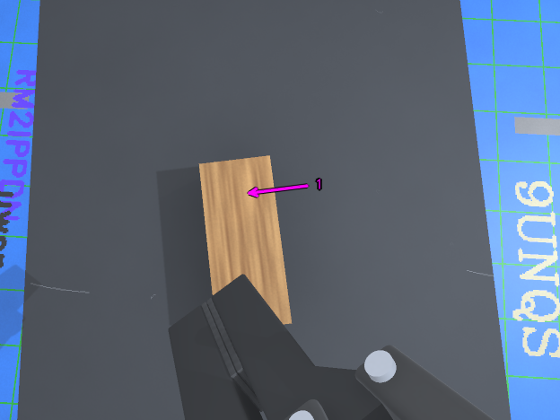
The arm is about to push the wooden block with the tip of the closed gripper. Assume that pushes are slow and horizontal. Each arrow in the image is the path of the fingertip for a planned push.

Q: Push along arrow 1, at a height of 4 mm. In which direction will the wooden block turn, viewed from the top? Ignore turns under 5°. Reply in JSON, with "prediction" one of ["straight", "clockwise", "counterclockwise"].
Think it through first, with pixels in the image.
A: The push goes from [306, 185] to [249, 193].
In the image, it goes mostly left.
The center of mass is at [244, 241].
The push's line passes above the center of mass.
Pushing left, above the center of mass, turns it counterclockwise.
Answer: {"prediction": "counterclockwise"}
